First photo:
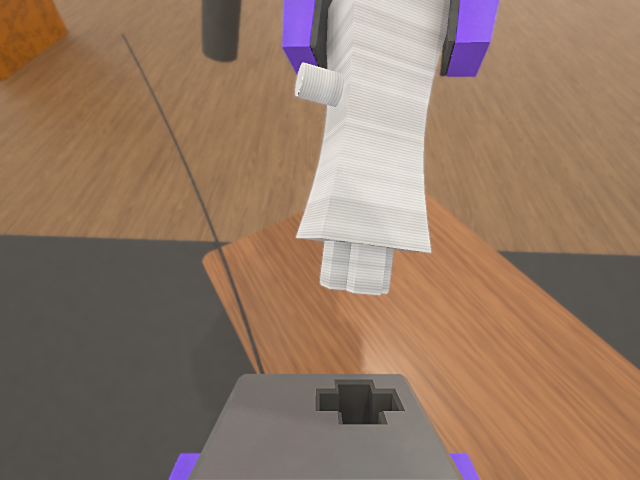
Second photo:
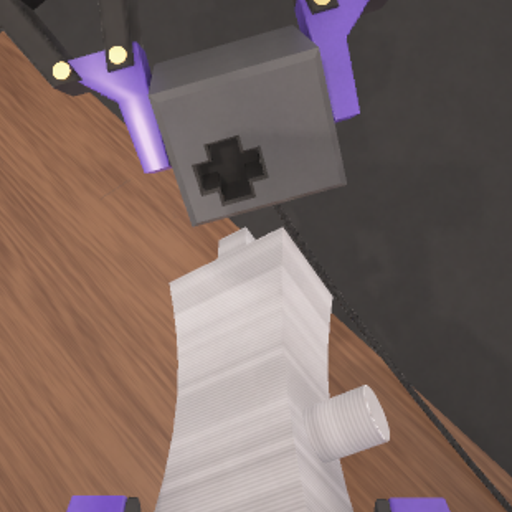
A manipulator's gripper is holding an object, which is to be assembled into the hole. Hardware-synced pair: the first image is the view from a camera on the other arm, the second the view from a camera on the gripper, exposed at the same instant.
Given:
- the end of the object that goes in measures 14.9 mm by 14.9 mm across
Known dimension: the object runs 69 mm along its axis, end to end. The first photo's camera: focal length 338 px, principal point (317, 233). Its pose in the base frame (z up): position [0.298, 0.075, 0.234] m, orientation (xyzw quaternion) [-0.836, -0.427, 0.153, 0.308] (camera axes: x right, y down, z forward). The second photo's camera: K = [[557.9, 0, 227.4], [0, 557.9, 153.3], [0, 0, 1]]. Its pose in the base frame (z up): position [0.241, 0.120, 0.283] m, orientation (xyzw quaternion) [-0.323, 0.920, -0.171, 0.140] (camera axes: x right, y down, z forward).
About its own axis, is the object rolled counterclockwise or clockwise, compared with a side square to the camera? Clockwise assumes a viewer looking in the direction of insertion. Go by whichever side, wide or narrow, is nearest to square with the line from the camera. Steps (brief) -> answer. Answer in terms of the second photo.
Across its tip, its midline runs from (222, 269) to (279, 242)
Square to the camera, that would run from (217, 256) to (283, 255)
So it's rolled about 30° counterclockwise
Answer: Counterclockwise
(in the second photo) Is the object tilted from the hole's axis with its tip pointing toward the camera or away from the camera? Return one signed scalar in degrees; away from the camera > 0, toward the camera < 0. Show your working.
If it were straight, the object would be seen about 33° from end-on
It's seen about 39° from end-on
Its tail end leans 39 - 33 = 6° away from the camera, so its tip points toward the camera
Answer: -6
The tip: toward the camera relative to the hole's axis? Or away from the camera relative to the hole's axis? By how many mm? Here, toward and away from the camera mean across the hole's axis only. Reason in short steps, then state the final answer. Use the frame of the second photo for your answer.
The second photo: tip at (250, 256), hole at (230, 171)
The first photo: tip at (353, 289), hole at (357, 398)
Let g be the gap along the axis, d the offset away from the second photo's camera, and s the offset to the right in the second photo
s ≈ 0.6 mm
In the second photo it looks 18.7 mm out along the axis: 0.41 g + 0.91 d = 18.7
In the first photo it looks 23.1 mm out along the axis: 0.88 g + 0.47 d - 0.02 s = 23.1
Solving: g = 20.1 mm, d = 11.5 mm
Answer: Away, 11.5 mm
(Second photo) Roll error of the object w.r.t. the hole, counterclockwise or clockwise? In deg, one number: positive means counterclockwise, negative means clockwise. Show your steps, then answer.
Across its tip, its midline runs from (222, 269) to (279, 242)
Matched to the hole, that would run from (218, 262) to (282, 249)
So it's rolled about 18° counterclockwise
Answer: 18
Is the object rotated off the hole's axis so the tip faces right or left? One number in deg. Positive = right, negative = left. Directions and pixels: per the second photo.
7
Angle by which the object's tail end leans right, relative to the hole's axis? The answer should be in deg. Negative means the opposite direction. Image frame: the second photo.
-7
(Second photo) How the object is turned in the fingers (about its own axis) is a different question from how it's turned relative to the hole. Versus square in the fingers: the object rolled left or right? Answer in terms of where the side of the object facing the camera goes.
Left
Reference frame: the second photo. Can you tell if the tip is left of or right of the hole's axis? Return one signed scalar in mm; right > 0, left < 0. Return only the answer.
0.6
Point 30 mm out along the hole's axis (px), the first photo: (358, 251)
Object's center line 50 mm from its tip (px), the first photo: (377, 82)
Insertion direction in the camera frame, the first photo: [0.00, 1.00, 0.04]
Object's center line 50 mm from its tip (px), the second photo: (256, 488)
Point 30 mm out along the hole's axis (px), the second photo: (243, 234)
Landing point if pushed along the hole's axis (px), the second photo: (241, 212)
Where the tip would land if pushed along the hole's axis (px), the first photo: (353, 373)
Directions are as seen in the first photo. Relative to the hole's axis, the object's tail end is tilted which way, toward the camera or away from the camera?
Away
